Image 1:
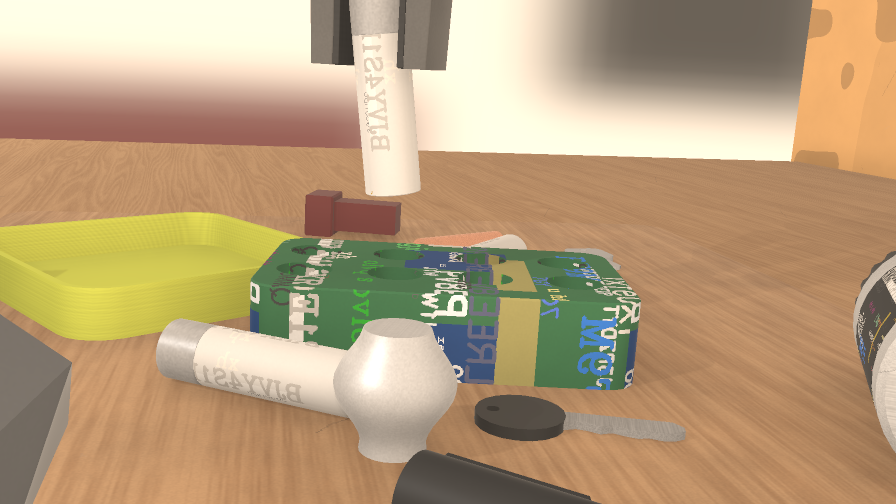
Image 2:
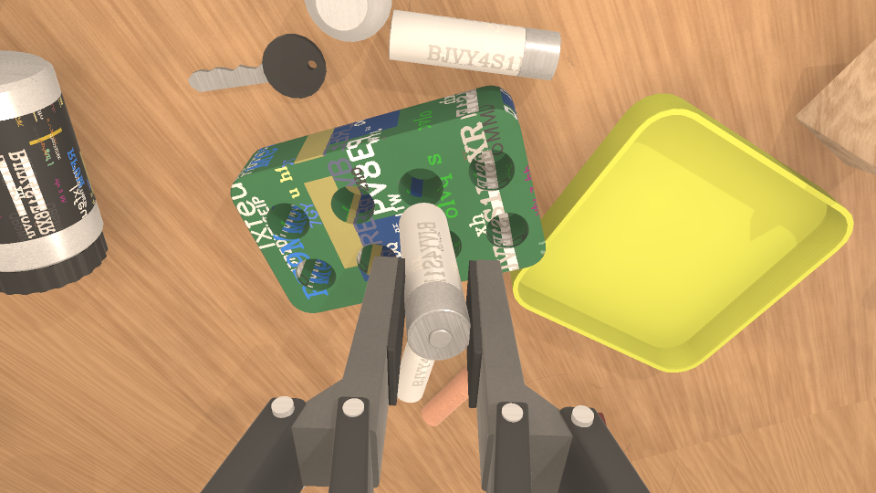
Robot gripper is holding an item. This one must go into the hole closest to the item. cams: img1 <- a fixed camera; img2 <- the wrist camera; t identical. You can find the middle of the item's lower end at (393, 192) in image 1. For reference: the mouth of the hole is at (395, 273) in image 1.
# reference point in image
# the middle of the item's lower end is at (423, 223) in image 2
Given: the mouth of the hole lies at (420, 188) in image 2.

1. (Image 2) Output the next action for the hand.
Swing the item's tail end 6 degrees left and 4 degrees farther from the camera, pivoting on its leading end. Shift the item 0.20 cm left. Then slide it straight in.

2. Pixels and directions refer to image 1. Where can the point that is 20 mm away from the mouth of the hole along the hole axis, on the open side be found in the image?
(397, 214)

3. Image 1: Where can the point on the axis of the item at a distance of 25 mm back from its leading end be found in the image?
(387, 116)

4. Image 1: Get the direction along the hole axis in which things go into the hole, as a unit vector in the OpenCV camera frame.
[-0.06, 0.98, 0.20]

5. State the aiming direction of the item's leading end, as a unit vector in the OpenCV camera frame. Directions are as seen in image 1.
[0.07, 0.97, 0.23]

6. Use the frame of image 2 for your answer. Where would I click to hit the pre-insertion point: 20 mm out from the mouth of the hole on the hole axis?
(418, 213)

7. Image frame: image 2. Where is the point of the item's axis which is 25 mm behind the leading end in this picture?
(428, 259)

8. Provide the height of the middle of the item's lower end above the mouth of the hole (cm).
2.75

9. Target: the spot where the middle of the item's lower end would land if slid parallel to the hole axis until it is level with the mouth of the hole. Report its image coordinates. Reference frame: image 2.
(425, 189)

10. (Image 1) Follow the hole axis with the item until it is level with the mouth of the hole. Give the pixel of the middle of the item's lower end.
(389, 272)
